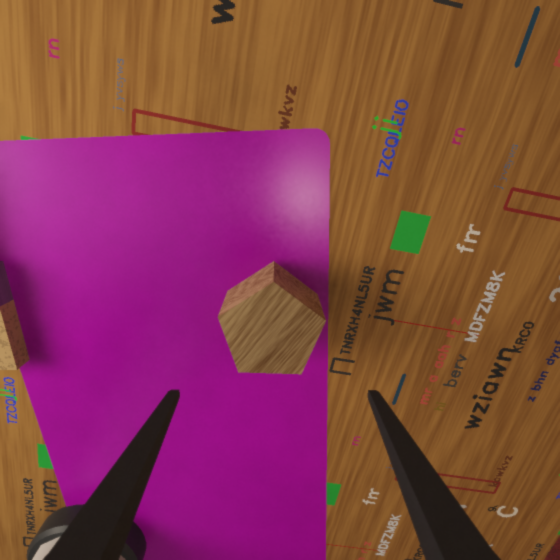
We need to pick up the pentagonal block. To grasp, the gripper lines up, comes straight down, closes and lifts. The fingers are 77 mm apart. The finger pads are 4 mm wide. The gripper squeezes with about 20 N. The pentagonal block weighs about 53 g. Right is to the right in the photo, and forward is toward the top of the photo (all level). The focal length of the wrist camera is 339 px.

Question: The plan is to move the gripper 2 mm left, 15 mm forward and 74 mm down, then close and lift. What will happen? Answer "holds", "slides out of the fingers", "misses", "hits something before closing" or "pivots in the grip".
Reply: slides out of the fingers

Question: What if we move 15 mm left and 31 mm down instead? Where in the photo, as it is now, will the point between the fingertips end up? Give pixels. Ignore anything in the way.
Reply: [244, 353]

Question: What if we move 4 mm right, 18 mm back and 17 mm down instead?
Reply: [282, 401]
